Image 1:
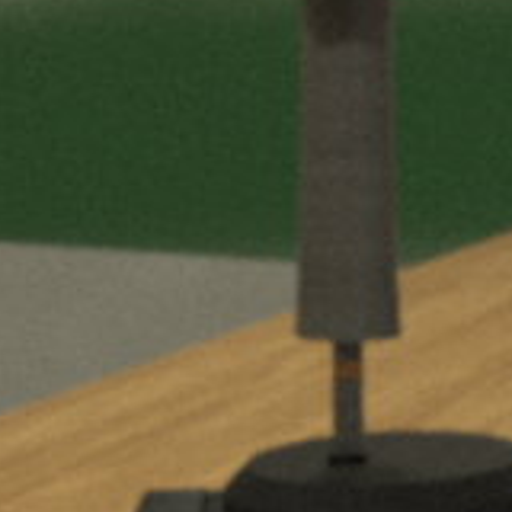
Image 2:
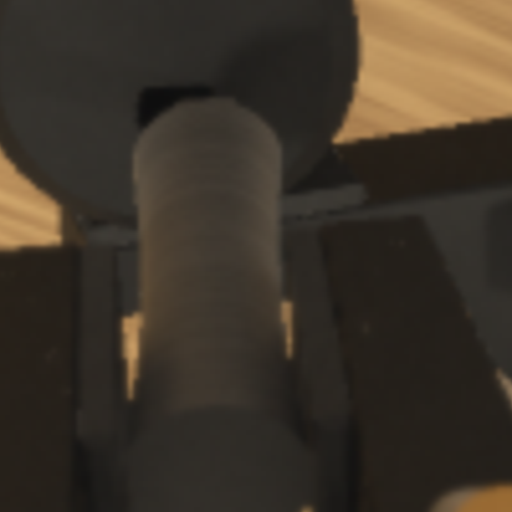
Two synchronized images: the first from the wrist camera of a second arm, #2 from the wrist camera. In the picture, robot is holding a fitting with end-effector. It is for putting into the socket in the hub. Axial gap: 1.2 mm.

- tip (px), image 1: [348, 448]
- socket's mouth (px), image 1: [347, 458]
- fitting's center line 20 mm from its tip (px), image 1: [347, 177]
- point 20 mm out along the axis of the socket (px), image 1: [333, 194]
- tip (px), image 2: [205, 111]
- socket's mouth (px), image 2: [176, 108]
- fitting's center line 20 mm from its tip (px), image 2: [209, 238]
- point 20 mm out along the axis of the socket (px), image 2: [180, 248]
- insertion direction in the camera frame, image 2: [0.03, -0.43, 0.90]
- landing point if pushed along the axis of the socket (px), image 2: [205, 104]
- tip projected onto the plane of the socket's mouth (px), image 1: [349, 463]
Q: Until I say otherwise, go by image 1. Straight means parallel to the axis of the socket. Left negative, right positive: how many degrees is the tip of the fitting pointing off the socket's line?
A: -3°
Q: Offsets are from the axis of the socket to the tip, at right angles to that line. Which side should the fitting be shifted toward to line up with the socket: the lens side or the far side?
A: the far side
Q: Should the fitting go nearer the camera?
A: No
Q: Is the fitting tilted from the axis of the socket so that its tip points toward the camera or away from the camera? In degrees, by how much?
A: 0°
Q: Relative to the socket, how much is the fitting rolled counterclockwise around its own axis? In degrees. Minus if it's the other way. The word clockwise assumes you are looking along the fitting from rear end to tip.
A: 1
